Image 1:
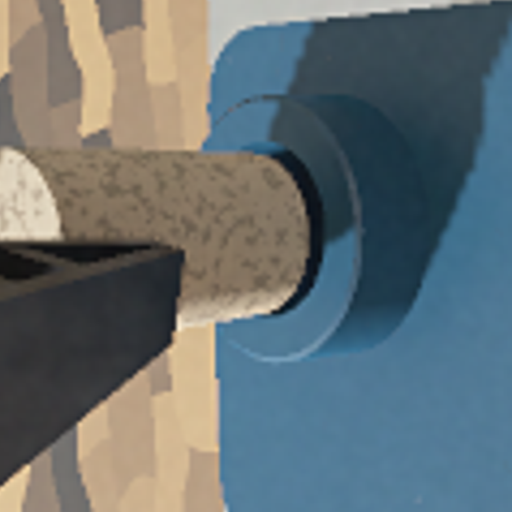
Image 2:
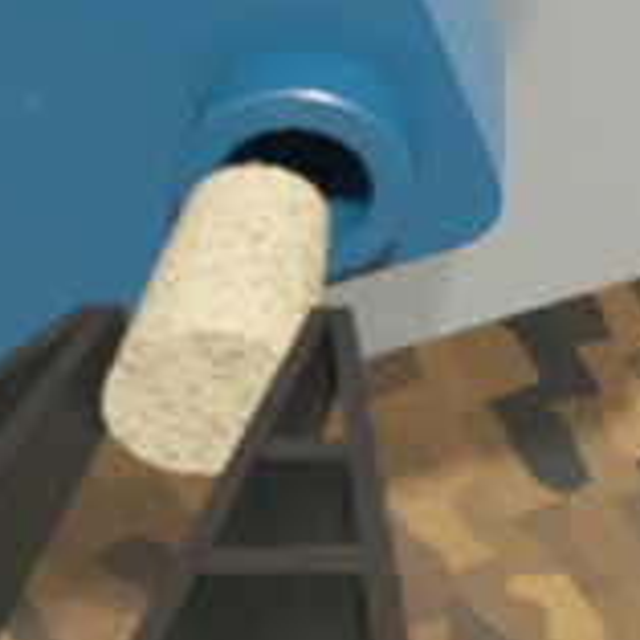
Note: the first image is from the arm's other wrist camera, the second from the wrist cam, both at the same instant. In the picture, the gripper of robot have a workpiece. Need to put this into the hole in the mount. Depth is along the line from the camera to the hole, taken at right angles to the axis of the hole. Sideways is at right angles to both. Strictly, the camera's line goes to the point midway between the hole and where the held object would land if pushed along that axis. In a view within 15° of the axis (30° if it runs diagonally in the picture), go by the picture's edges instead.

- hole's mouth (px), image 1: (265, 228)
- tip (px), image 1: (254, 233)
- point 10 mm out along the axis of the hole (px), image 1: (169, 235)
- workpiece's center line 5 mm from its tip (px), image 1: (205, 236)
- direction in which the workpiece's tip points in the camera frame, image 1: [0.72, 0.01, 0.69]
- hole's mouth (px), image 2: (295, 190)
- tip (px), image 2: (257, 222)
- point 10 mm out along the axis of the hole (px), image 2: (279, 255)
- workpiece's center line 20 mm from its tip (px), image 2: (215, 372)
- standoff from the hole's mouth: 4 mm
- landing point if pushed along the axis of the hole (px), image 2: (263, 198)
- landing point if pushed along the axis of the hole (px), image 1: (290, 230)
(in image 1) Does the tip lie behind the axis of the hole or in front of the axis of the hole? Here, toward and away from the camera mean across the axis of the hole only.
in front
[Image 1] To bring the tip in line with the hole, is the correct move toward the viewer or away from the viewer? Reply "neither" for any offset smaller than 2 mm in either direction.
away
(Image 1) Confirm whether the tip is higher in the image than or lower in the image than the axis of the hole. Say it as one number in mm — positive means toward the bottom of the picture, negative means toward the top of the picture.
0
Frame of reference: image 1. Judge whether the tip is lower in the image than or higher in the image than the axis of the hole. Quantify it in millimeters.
0 mm
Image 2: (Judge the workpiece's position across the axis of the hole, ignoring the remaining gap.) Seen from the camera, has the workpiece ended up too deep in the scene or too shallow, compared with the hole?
Too deep
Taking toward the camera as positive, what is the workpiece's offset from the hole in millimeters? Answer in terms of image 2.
-2 mm
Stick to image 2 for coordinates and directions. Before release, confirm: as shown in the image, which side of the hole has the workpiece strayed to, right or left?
Left
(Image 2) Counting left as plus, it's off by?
3 mm
